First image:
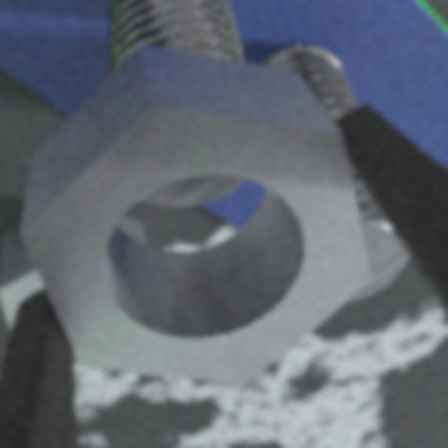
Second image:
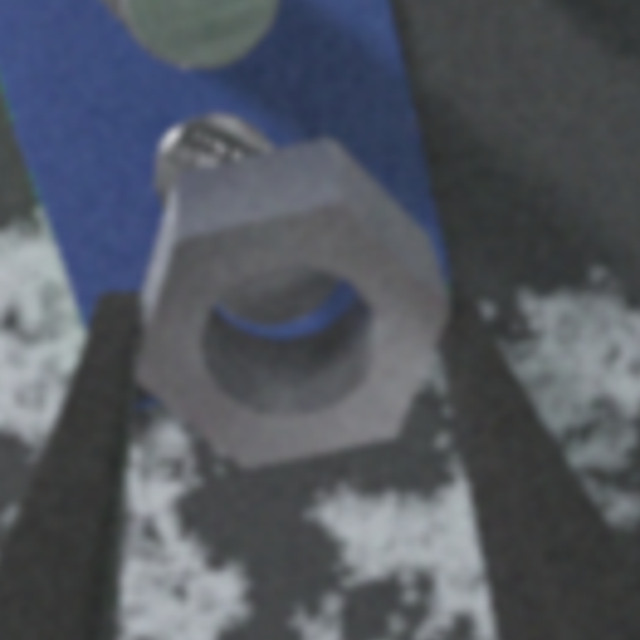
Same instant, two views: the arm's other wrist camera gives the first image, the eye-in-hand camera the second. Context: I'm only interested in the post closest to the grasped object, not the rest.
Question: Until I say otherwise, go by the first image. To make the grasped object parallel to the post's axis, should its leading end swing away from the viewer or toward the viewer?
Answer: toward
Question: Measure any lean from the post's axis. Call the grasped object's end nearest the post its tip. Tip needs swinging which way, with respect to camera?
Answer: Toward the camera.
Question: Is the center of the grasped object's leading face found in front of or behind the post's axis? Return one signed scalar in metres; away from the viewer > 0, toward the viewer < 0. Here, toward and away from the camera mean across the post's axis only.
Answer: 0.000
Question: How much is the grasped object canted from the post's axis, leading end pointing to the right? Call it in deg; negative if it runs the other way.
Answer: -4
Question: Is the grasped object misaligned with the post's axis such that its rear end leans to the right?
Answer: yes
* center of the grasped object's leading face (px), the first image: (186, 181)
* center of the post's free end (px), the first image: (184, 156)
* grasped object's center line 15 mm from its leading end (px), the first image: (203, 251)
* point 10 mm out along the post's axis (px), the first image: (189, 214)
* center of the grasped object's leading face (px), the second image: (283, 268)
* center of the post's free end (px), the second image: (275, 257)
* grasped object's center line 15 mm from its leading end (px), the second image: (289, 334)
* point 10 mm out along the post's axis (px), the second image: (293, 282)
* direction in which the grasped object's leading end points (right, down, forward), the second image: [-0.01, -0.55, 0.83]
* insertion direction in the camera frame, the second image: [-0.18, -0.37, 0.91]
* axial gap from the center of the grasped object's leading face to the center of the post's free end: 0.004 m
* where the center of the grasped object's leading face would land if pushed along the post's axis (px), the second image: (275, 257)
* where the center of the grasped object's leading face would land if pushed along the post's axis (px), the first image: (183, 156)
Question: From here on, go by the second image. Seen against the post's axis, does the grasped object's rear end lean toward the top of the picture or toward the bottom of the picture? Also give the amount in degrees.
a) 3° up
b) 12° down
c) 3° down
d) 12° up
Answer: b
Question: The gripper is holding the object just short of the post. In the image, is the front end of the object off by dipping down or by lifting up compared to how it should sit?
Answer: up
